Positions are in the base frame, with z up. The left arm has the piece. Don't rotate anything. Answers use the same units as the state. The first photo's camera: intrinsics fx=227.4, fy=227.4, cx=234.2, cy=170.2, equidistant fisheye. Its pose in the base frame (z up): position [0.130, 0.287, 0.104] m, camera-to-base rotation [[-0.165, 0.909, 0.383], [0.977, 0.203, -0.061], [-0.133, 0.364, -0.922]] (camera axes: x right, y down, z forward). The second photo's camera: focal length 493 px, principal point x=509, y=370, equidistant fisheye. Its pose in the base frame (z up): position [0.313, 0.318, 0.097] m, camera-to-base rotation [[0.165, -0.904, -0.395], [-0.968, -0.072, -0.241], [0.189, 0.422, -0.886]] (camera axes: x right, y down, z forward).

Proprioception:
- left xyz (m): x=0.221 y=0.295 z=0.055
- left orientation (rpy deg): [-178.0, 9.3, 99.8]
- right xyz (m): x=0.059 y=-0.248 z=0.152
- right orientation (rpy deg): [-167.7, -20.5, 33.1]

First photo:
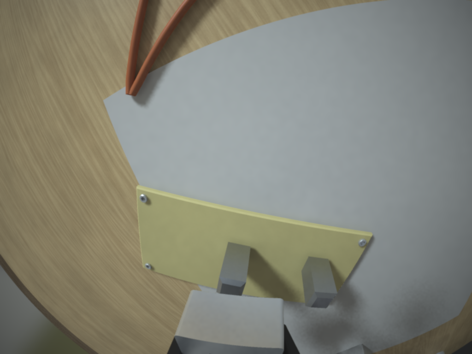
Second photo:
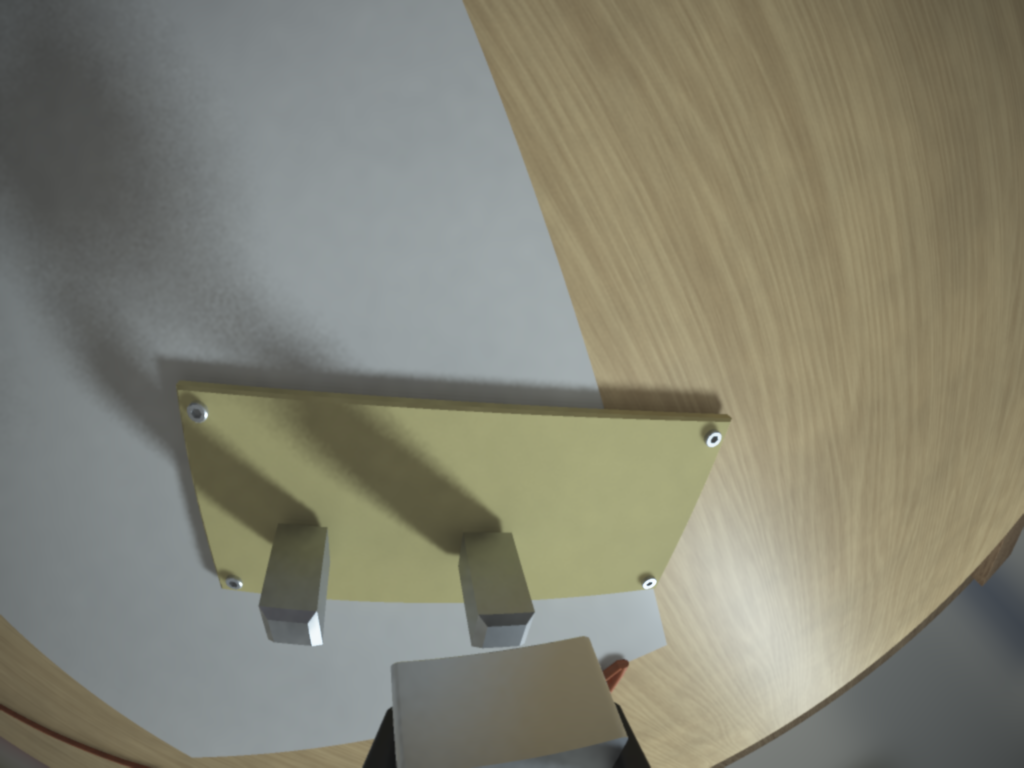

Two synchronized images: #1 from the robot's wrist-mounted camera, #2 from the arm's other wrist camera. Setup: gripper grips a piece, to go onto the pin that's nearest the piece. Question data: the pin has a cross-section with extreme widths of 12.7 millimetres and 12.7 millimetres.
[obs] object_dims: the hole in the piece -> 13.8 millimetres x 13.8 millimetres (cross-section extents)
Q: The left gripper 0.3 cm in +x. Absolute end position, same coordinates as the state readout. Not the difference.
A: x=0.224 y=0.295 z=0.055
